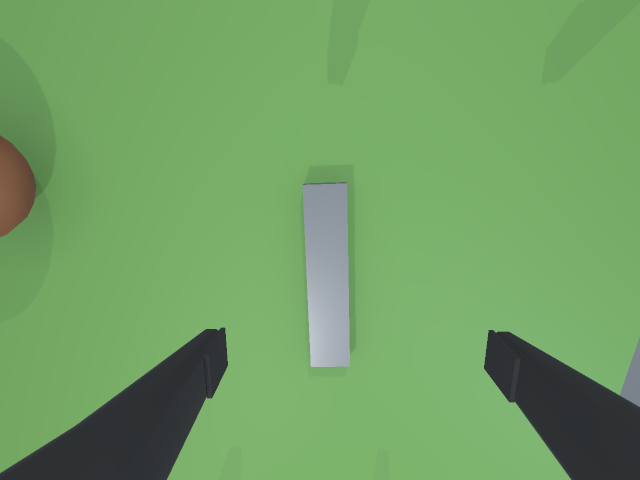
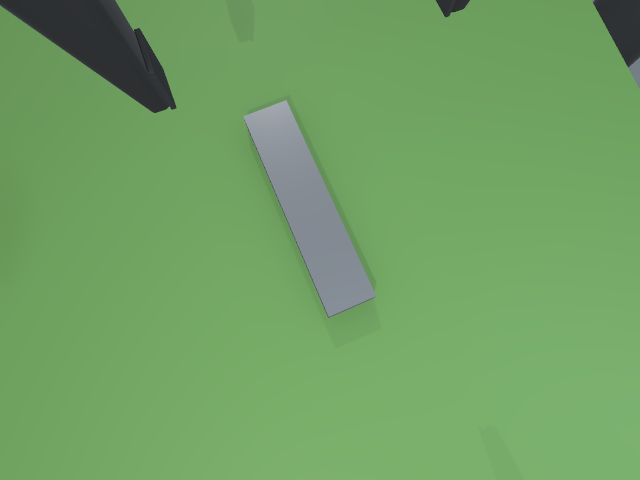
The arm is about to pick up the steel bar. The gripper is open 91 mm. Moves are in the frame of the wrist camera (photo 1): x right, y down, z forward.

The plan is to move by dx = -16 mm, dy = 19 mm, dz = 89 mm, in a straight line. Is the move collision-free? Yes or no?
Yes

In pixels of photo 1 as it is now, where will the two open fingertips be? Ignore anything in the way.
[241, 331] and [389, 333]

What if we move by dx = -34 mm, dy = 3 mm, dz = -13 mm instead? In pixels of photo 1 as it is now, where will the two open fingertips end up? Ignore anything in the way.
[108, 369] and [395, 373]

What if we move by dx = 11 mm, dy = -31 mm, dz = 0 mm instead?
[259, 259] and [518, 260]

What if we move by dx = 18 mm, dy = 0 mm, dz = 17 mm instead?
[282, 333] and [508, 335]

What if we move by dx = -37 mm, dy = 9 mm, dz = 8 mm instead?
[133, 363] and [374, 365]
